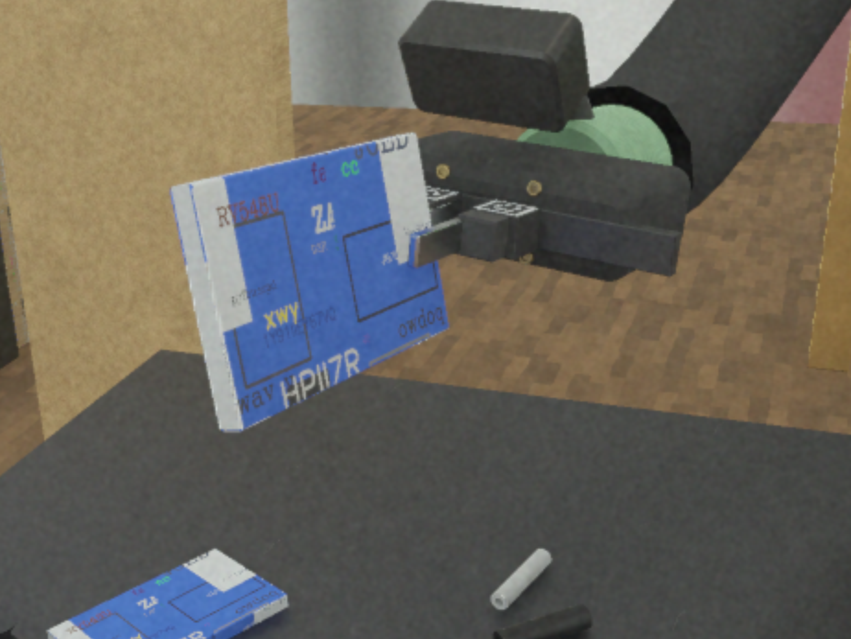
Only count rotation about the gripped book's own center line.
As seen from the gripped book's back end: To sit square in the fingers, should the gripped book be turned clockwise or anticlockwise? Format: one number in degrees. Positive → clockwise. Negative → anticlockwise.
-17
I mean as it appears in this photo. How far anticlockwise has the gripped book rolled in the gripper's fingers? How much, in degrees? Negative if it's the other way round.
17
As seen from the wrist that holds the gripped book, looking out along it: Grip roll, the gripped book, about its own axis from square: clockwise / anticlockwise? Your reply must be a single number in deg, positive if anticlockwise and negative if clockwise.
-17
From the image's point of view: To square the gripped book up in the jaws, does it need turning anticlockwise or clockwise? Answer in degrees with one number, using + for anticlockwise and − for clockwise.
-17
